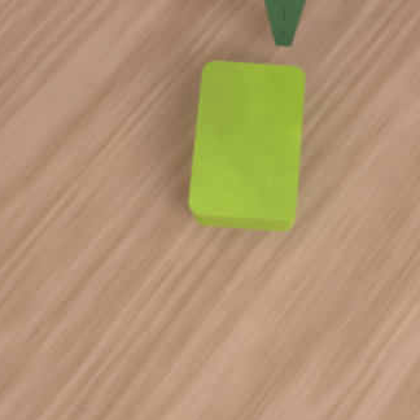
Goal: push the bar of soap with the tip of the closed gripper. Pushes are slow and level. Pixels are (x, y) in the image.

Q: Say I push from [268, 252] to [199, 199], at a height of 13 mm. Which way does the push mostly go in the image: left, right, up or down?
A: left

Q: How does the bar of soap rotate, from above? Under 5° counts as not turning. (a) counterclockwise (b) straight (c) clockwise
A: c
